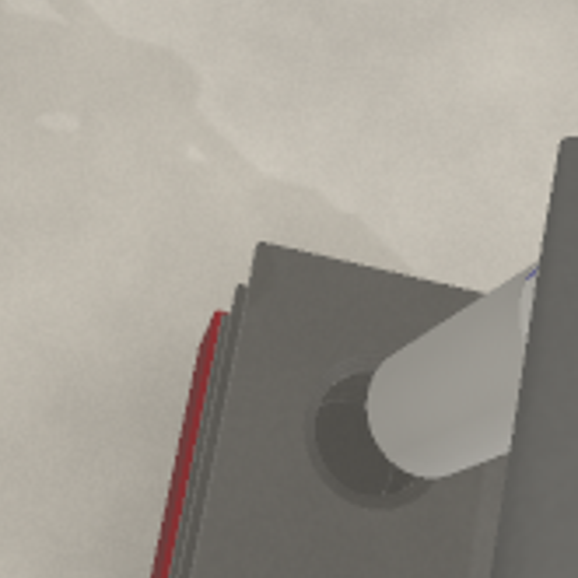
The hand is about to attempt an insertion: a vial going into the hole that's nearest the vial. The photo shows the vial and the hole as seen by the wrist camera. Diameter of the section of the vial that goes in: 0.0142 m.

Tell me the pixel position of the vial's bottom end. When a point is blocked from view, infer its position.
(423, 412)
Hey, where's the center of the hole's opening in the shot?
(376, 429)
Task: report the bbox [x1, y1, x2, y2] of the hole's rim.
[317, 366, 435, 494]
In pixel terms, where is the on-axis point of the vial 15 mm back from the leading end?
(468, 389)
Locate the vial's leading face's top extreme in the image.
(420, 354)
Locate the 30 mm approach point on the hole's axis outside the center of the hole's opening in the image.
(430, 387)
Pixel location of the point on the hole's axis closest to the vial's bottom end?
(402, 409)
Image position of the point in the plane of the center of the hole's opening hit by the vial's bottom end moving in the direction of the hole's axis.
(396, 431)
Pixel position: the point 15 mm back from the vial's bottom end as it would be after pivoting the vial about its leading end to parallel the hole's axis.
(454, 389)
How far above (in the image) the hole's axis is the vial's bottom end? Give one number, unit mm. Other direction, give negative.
0
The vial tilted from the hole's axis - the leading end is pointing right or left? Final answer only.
Left
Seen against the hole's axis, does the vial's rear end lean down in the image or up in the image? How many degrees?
0.3 degrees up
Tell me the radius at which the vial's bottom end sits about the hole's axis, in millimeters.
3
